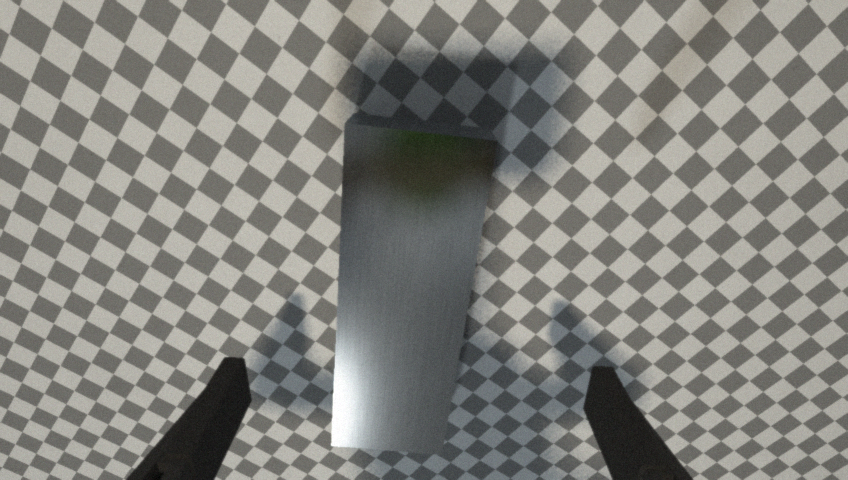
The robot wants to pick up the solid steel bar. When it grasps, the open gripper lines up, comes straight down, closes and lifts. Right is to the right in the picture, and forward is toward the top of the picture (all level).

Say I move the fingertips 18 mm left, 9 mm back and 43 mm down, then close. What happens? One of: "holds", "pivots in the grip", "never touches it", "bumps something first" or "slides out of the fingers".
holds
